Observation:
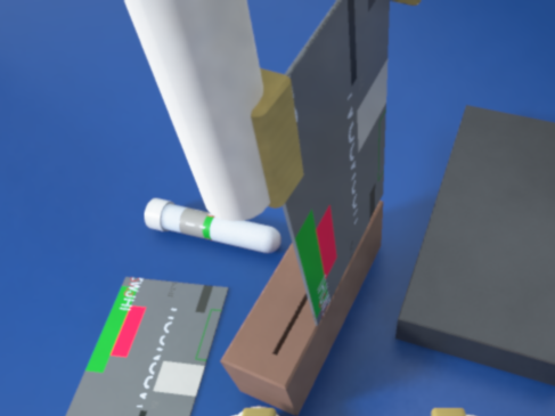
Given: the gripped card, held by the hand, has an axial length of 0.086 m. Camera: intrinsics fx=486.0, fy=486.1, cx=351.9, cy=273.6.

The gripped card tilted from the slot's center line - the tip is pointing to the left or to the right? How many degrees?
Right, 1°
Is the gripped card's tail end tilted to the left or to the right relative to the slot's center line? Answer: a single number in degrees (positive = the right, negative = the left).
-1
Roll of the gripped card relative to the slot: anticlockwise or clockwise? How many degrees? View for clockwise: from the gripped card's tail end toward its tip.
0°
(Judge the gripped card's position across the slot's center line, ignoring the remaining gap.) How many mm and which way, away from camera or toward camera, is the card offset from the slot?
10 mm toward the camera.
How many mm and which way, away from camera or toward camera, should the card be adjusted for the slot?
10 mm away from the camera.
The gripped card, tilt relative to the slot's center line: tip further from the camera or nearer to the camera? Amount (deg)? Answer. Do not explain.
Further, 4°
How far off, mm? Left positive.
-18 mm
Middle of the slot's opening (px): (306, 296)
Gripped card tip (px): (351, 255)
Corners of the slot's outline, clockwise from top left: (332, 245), (336, 246), (277, 354), (273, 352)
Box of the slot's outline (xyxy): [273, 245, 336, 354]
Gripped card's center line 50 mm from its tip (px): (343, 150)
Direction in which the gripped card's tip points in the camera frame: [0.04, 0.47, 0.88]
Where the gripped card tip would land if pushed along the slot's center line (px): (353, 311)
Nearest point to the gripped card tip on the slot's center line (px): (294, 238)
